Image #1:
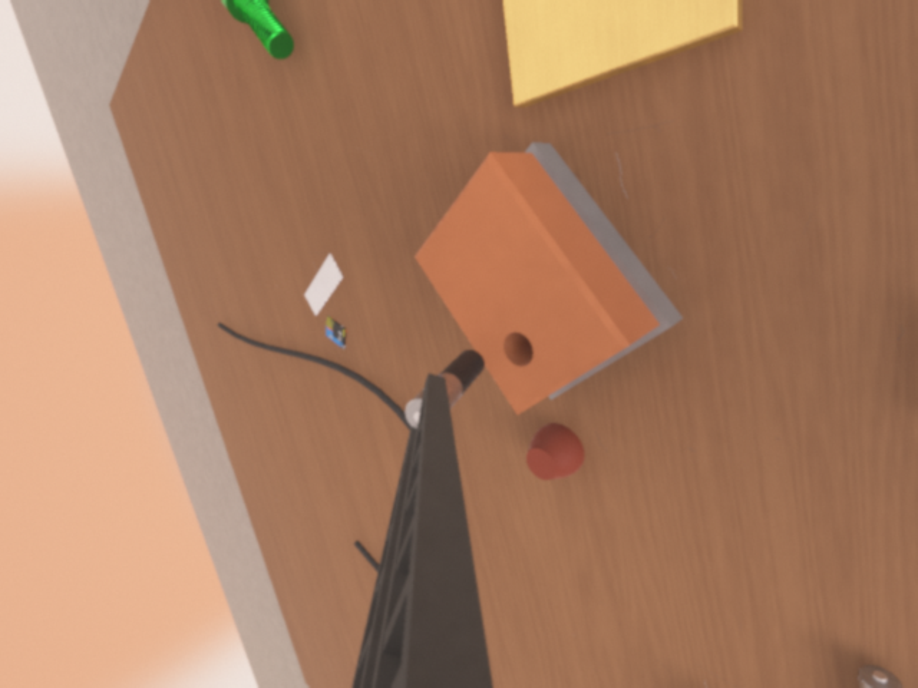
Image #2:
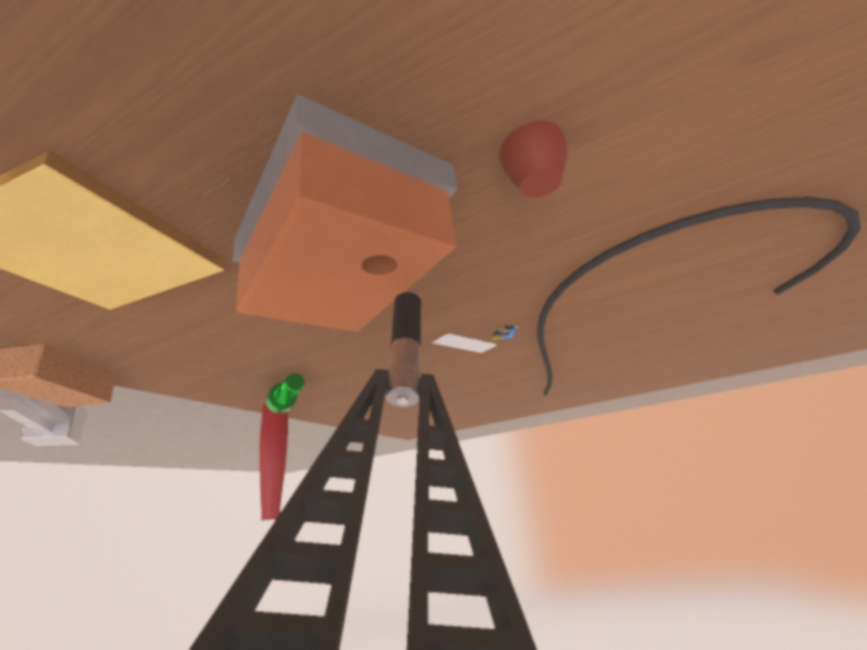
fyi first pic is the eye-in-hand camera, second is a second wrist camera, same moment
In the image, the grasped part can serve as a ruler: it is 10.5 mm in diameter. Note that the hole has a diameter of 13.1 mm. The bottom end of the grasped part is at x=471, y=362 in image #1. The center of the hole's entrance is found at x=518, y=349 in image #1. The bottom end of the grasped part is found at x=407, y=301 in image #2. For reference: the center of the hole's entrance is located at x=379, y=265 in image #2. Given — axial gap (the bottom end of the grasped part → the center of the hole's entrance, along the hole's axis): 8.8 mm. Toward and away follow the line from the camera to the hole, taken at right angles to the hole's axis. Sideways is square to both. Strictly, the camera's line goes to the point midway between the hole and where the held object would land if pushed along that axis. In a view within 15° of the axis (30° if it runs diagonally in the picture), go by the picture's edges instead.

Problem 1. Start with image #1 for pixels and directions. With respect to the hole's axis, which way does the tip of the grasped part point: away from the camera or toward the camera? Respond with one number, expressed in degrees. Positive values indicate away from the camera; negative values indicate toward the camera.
18
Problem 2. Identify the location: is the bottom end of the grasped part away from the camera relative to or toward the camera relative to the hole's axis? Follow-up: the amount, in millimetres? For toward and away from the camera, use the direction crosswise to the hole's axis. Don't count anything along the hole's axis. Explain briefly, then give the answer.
Image #1: tip at x=471, y=362, hole at x=518, y=349
Image #2: tip at x=407, y=301, hole at x=379, y=265
Let g be the gap along the axis, d the offset away from image #1's camera, and s the offset downward in image #1
s ≈ -3.1 mm
In image #1 it looks 17.5 mm out along the axis: 0.64 g + 0.77 d + 0.01 s = 17.5
In image #2 it looks 9.8 mm across the axis (right is positive): 0.76 d + 0.65 s = 9.8
Solving: g = 8.7 mm, d = 15.5 mm
Final answer: Away, 15.5 mm
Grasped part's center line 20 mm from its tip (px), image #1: x=451, y=383
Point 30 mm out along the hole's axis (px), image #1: x=463, y=376
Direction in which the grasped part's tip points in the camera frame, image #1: [0.36, -0.32, 0.88]
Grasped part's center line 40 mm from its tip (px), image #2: x=403, y=387
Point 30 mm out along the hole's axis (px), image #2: x=384, y=342
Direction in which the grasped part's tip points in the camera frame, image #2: [-0.01, -0.71, 0.70]
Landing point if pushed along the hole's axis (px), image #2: x=406, y=281
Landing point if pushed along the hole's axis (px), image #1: x=486, y=355
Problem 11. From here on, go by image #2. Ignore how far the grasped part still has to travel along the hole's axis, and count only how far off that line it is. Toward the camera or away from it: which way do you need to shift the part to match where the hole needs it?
Toward
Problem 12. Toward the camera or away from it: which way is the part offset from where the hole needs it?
Away
